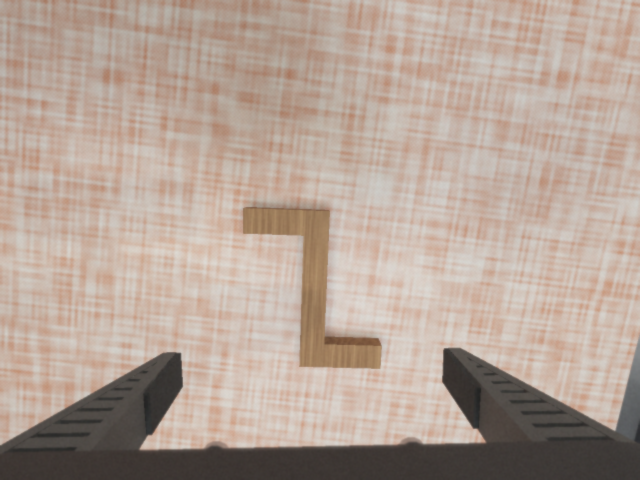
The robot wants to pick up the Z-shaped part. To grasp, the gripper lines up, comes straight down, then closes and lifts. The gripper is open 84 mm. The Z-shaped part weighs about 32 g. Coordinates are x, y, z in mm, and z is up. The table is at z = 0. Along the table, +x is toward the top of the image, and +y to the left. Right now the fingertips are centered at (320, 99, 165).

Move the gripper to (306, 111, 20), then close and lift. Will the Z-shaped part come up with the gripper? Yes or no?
No

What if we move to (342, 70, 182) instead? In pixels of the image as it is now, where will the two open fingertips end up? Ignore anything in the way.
(264, 321) and (570, 316)

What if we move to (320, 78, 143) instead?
(257, 340) and (476, 337)
